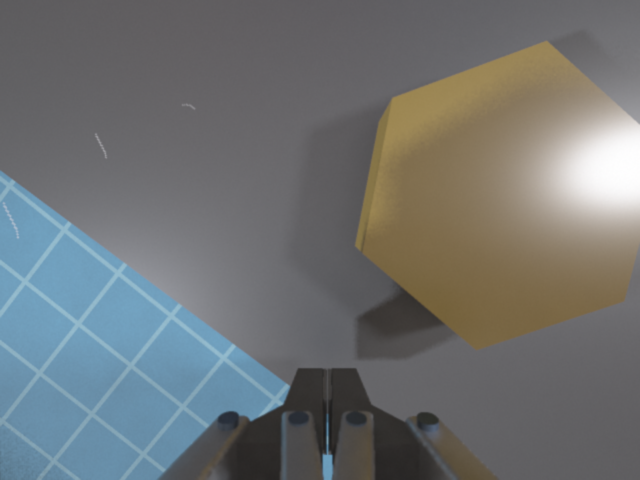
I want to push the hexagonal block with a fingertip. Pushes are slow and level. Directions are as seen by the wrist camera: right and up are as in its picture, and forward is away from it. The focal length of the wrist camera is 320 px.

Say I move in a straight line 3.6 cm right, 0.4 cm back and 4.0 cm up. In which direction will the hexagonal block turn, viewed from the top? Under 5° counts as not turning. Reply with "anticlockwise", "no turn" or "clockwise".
no turn
